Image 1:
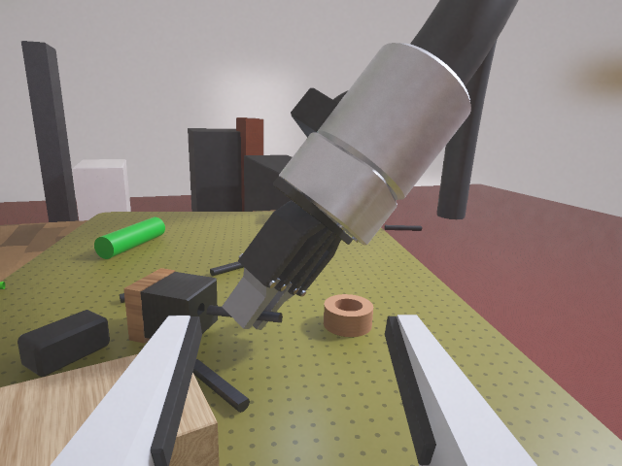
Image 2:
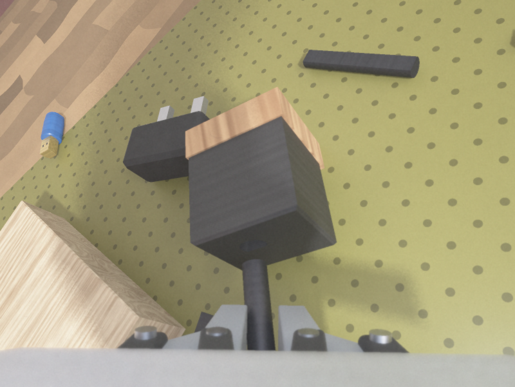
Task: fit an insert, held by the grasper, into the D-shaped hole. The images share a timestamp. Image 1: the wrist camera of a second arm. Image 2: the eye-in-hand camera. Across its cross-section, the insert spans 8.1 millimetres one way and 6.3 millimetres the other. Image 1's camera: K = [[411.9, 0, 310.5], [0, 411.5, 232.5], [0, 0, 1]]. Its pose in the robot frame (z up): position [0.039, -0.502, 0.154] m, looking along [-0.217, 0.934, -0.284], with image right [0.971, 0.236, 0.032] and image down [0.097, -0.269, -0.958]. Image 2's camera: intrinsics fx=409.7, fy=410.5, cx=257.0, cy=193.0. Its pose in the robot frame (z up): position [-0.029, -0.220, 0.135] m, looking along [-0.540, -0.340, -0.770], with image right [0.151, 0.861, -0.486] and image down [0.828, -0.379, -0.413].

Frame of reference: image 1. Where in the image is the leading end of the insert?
[209, 311]
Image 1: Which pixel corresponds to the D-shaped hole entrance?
[201, 309]
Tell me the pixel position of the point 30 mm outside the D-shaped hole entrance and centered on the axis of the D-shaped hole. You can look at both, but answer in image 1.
[241, 317]
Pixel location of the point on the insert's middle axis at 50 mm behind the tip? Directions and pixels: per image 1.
[279, 319]
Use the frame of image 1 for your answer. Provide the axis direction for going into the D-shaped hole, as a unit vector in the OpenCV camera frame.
[-0.96, -0.11, 0.27]
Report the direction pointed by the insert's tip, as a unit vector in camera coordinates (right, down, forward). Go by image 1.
[-0.96, -0.05, 0.28]
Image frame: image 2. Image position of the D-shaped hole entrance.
[253, 246]
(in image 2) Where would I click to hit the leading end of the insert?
[254, 264]
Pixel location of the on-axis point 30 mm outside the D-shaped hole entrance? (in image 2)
[263, 339]
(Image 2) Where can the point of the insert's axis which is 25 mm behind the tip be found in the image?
[261, 344]
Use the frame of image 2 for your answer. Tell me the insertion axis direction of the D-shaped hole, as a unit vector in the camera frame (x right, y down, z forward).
[-0.10, -0.85, 0.52]
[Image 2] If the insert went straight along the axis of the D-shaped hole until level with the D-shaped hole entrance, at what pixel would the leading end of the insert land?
[252, 246]
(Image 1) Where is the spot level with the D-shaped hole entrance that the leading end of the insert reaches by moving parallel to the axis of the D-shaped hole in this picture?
[200, 309]
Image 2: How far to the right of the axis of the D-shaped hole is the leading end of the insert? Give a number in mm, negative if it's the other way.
0
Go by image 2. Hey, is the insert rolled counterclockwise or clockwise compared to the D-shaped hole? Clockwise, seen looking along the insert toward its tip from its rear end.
clockwise
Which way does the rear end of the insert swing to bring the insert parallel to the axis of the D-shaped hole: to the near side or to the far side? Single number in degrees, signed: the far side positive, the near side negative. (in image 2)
4
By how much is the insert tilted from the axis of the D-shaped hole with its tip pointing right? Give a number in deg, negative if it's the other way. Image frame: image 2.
1
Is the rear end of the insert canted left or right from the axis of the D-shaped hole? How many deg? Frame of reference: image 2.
left, 1°
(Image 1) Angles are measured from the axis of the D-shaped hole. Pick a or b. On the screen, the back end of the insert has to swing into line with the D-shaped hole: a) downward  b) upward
a
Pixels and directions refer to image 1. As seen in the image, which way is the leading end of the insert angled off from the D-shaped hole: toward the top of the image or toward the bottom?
bottom
